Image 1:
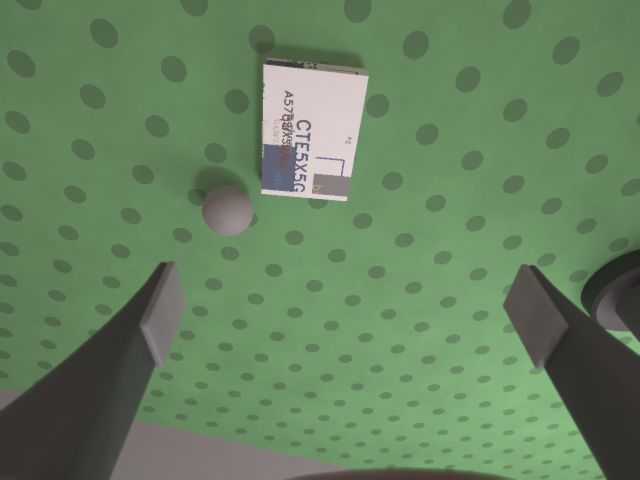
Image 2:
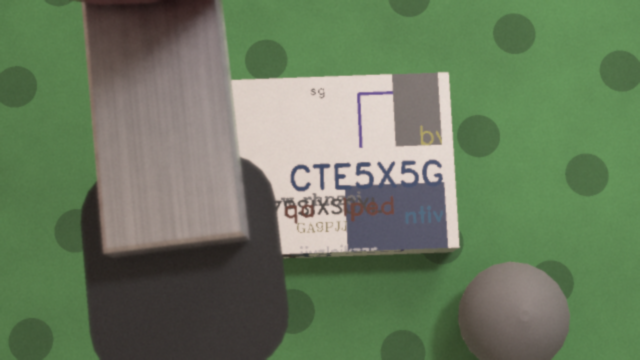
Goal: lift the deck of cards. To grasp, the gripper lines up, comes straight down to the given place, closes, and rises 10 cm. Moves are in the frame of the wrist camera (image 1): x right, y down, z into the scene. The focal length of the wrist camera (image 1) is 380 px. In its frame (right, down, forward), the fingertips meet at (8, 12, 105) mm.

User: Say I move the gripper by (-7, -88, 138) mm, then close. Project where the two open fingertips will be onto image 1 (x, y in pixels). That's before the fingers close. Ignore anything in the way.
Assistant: (250, 120) and (392, 122)

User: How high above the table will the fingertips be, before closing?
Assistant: 9 mm

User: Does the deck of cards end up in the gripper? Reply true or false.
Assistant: true
